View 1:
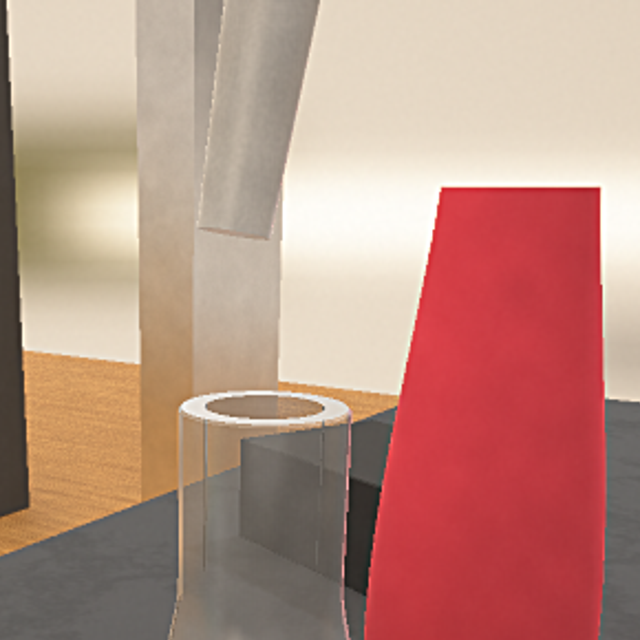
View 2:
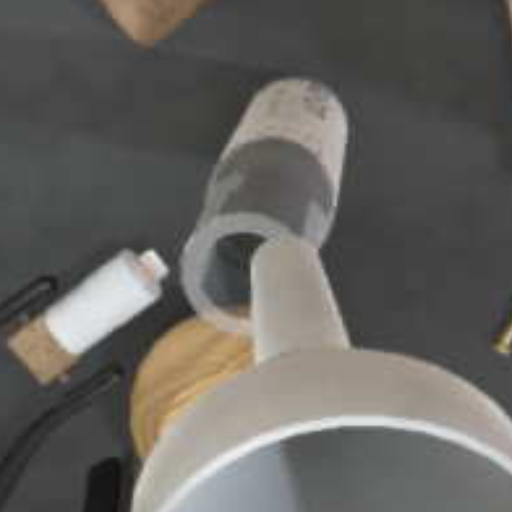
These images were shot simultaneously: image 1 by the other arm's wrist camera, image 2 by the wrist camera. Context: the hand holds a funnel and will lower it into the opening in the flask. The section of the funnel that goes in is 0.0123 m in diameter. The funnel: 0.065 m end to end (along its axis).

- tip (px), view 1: (233, 233)
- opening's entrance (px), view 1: (264, 406)
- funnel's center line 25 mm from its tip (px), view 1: (266, 34)
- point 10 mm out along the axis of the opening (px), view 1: (266, 327)
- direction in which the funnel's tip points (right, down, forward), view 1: [-0.16, 0.97, 0.20]
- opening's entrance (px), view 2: (245, 276)
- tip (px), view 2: (285, 267)
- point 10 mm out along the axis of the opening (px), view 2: (236, 301)
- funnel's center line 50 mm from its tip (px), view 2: (331, 500)
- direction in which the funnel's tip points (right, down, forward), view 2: [0.00, -0.28, 0.96]
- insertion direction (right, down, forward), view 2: [0.18, -0.21, 0.96]
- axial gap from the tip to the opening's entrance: 20.7 mm
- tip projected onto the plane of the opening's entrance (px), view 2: (297, 217)
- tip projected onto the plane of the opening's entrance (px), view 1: (231, 387)

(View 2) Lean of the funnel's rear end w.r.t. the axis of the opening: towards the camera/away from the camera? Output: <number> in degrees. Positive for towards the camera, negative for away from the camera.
-1

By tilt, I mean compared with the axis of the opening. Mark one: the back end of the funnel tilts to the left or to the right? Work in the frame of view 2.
right

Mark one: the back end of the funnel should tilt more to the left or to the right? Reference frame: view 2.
left

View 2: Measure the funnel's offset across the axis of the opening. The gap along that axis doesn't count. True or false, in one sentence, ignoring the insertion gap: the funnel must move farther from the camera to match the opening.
True, it must move farther from the camera.

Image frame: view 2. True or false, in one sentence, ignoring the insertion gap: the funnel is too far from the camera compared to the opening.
False, it is not too far from the camera.

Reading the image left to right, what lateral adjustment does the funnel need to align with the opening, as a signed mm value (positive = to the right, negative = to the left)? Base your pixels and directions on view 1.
+4.4 mm

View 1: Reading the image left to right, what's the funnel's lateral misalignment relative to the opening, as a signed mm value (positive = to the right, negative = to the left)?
-4.4 mm

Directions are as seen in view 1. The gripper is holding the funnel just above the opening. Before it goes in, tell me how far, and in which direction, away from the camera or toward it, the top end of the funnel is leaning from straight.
7 degrees, away from the camera

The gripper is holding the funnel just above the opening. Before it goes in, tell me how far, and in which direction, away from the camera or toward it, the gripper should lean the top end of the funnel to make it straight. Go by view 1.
7 degrees, toward the camera

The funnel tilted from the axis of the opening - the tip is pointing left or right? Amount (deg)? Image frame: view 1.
left, 9°

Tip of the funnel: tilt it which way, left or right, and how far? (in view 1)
9° to the right
